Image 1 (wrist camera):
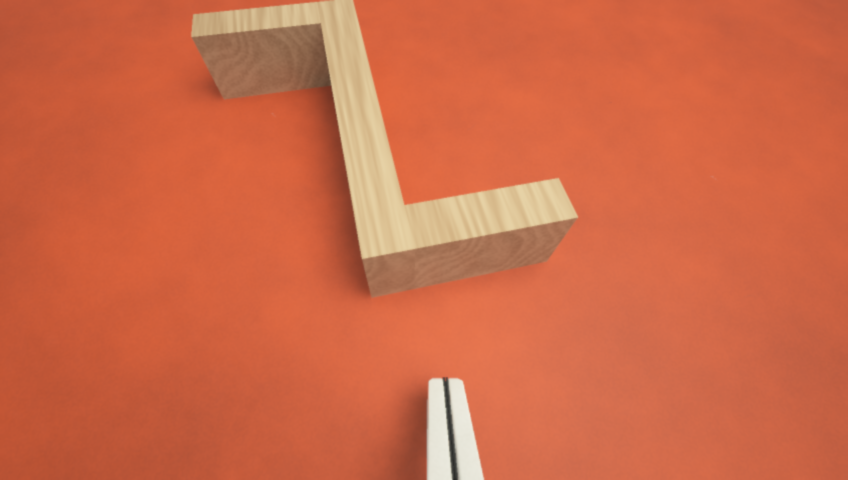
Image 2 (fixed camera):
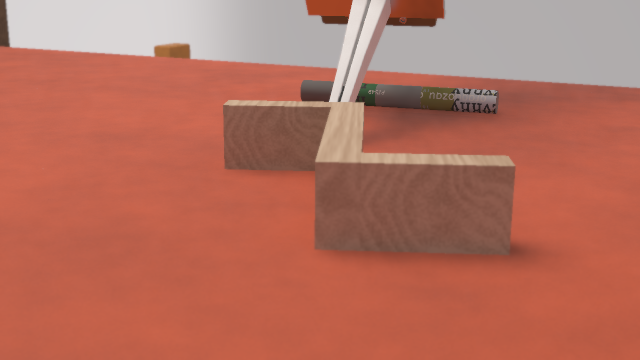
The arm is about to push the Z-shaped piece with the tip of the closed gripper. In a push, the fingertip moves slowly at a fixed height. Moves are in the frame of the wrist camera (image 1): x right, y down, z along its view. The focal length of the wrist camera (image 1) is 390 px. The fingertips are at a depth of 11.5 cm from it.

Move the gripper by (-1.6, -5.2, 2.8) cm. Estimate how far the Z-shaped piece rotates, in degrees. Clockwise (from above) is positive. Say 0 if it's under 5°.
0

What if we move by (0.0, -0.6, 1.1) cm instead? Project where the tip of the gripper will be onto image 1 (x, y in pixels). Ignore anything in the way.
(442, 354)

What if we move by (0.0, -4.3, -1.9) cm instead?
(448, 242)

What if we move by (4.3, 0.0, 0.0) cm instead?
(589, 386)
